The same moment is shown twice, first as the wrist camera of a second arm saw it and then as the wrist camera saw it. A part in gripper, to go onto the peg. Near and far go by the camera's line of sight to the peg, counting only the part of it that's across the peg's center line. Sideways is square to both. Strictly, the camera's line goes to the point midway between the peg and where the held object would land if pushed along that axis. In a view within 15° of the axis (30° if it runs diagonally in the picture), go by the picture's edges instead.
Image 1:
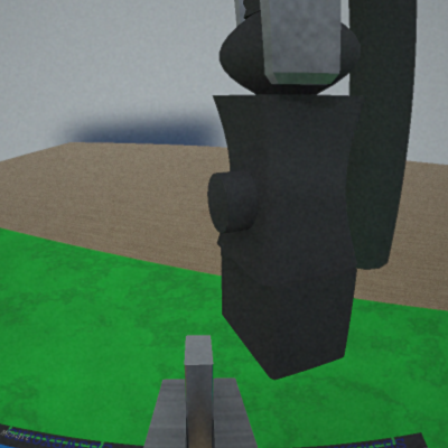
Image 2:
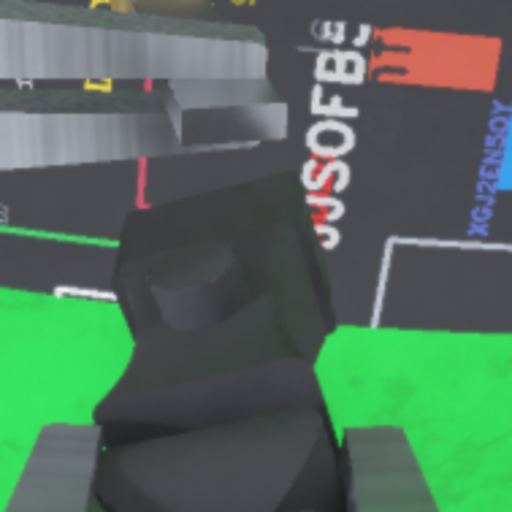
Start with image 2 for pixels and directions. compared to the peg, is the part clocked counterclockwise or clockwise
counterclockwise
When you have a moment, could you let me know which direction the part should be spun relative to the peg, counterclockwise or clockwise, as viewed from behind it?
Clockwise
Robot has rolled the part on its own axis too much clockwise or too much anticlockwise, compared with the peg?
anticlockwise
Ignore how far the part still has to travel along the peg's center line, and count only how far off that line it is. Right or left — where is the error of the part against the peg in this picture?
Left
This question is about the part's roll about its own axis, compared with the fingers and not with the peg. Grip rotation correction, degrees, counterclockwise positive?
-17°
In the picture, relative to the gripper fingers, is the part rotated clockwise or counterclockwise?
It's rotated counterclockwise.
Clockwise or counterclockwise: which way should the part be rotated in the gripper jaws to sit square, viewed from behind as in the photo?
Clockwise
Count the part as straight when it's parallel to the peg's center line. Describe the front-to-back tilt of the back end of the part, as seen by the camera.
Leaning toward the camera
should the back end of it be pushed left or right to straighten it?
right
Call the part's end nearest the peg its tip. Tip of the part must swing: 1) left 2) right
1
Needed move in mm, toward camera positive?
10.1 mm
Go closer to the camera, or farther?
Closer.
